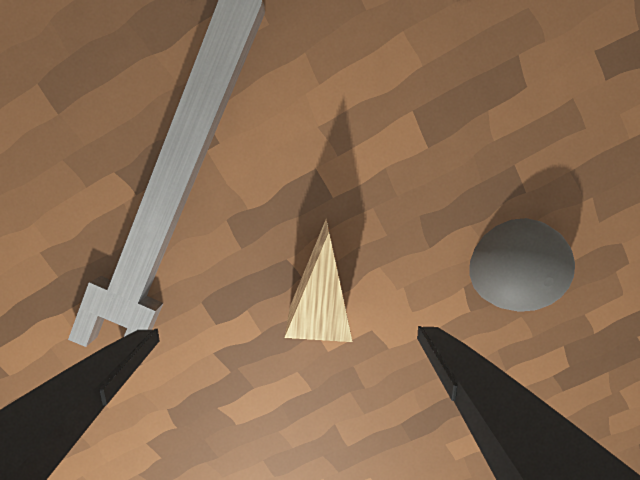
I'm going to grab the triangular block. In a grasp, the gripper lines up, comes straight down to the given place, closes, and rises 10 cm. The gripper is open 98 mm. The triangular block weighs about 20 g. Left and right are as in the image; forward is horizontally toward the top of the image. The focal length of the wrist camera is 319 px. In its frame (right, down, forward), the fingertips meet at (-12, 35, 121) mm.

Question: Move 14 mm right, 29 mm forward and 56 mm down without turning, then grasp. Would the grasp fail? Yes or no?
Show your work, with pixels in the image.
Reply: Open fingertips: (228, 225) and (414, 225)
Their height above the table: 13 mm
Way in: clear.
The fingers overlap it by 21 mm from their tips.
Width at the pads: 1 mm
Once gripped, the pads press on it about 15° from head-on.
Weight: about 20 g
Center of mass: (321, 292), 36 mm horizontally from the middle of where it's gripped
The pads can hold that.
Answer: No

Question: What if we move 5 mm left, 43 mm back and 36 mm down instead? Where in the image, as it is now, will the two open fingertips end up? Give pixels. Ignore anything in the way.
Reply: (192, 371) and (379, 368)

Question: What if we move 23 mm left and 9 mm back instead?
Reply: (103, 356) and (357, 354)

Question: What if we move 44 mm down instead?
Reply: (199, 287) and (390, 286)

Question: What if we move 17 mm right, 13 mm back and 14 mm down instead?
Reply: (218, 342) and (443, 340)

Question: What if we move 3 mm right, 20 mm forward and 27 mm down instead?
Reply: (189, 260) and (409, 258)

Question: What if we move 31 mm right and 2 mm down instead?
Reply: (243, 331) and (495, 329)

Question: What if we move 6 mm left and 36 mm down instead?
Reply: (182, 293) and (382, 292)

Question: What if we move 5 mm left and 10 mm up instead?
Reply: (132, 350) and (413, 347)
